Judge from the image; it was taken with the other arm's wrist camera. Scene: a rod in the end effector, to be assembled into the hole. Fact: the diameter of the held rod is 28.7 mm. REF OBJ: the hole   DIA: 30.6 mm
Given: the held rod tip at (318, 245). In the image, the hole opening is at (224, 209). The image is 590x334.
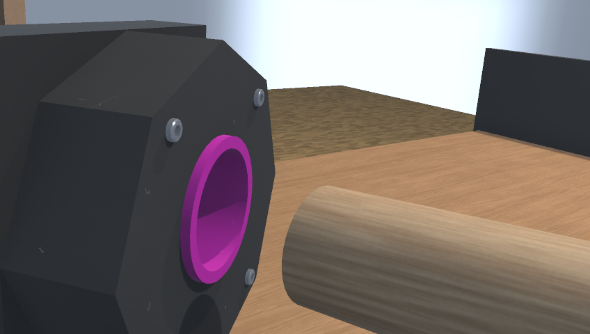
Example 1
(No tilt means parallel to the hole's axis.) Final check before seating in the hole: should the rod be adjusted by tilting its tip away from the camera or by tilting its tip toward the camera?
It should be adjusted by tilting its tip 18° toward the camera.
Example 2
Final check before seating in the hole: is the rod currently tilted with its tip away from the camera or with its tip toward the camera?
It is tilted with its tip 18° away from the camera.
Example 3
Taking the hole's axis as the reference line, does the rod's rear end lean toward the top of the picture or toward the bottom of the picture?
Down
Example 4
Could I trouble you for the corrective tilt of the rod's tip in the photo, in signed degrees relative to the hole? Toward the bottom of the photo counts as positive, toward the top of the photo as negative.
+4°
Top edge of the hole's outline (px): (236, 149)
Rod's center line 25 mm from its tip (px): (417, 273)
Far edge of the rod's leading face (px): (347, 251)
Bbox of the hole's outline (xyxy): [196, 148, 248, 271]
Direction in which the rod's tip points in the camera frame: [-0.81, -0.16, 0.57]
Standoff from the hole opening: 25.0 mm
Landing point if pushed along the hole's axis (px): (221, 227)
